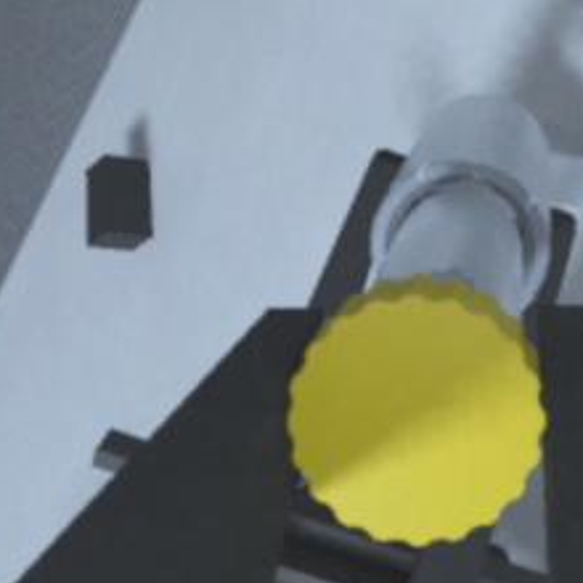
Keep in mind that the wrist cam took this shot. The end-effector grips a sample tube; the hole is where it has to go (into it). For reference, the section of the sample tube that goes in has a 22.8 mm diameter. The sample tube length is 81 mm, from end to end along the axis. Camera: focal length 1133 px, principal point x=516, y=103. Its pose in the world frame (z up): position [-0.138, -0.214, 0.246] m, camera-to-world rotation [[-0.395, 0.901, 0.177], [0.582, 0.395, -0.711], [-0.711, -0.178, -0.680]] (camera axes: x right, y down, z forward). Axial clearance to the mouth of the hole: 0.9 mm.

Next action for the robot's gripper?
Tilt the sample tube's tail end 5 degrees farther from the camera, pivoting on its tip. Then push it straight in.
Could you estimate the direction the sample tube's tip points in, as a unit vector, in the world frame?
[0.08, -0.74, -0.67]
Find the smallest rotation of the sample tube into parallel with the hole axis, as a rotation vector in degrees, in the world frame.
[-1, 3, -4]
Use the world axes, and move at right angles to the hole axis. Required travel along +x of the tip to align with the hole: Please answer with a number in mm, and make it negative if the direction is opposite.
0
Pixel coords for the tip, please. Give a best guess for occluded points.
x=459, y=251
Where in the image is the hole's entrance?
x=459, y=248
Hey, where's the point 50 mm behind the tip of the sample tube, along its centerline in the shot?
x=437, y=335
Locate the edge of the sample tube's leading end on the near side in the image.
x=473, y=197
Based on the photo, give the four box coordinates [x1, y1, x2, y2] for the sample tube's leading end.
[403, 195, 515, 306]
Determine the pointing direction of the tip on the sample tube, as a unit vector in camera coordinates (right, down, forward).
[0.01, -0.10, 0.99]
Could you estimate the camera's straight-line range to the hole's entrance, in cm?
20.8 cm
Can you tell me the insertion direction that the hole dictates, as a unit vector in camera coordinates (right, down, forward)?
[0.03, -0.18, 0.98]
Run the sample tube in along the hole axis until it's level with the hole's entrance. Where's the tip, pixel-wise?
x=459, y=249
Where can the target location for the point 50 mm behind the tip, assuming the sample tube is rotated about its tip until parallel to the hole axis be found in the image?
x=430, y=363
